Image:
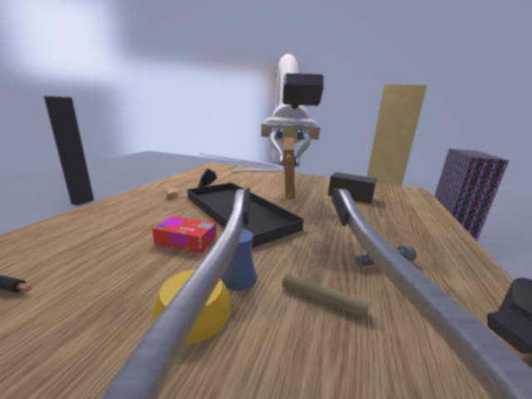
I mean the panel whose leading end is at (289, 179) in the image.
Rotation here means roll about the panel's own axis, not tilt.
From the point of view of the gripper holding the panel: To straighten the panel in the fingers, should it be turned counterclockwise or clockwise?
counterclockwise
